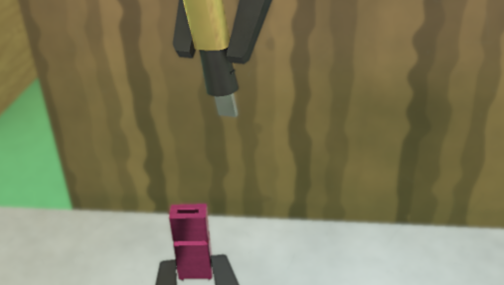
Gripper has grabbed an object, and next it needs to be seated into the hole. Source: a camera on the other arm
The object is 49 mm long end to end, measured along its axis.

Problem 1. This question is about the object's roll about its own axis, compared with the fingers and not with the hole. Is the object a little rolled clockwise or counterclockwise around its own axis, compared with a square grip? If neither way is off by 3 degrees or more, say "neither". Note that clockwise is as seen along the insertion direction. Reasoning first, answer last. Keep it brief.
Across its tip, its midline runs from (219, 114) to (237, 116)
Square in the fingers, that would run from (218, 115) to (238, 114)
So it's rolled about 14° clockwise
Answer: Clockwise
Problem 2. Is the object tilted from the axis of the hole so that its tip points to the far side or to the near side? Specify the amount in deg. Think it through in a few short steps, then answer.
Tip at (228, 115)
20 mm back along its center line: (211, 38)
If it were straight, that would be at (222, 37)
The difference has a component of 0.6 px to the far side
At about 1.57 px/mm, that's 0.6 / 1.57 = 0.4 mm
Its rear end leans asin(0.4 / 20) = 1° that way, so its tip points to the near side
Answer: Near side, 1 degree
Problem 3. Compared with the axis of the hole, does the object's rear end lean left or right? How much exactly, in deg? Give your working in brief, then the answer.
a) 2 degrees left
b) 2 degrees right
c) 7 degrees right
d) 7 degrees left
Tip at (228, 115)
20 mm back along its center line: (211, 38)
If it were straight, that would be at (222, 37)
The difference has a component of 11.3 px left
At about 4.43 px/mm, that's 11.3 / 4.43 = 2.6 mm
Its rear end leans asin(2.6 / 20) = 7° that way, so its tip points right
Answer: d
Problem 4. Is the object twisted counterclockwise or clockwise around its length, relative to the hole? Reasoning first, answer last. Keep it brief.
Across its tip, its midline runs from (219, 114) to (237, 116)
Matched to the hole, that would run from (218, 116) to (238, 113)
So it's rolled about 30° clockwise
Answer: Clockwise
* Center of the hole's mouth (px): (187, 210)
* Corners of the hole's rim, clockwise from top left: (177, 209), (198, 208), (197, 212), (177, 213)
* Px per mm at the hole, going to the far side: 2.3
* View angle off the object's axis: 63 degrees
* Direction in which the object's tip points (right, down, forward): [0.23, 0.84, 0.49]
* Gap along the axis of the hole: 27.7 mm
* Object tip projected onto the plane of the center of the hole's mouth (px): (235, 205)
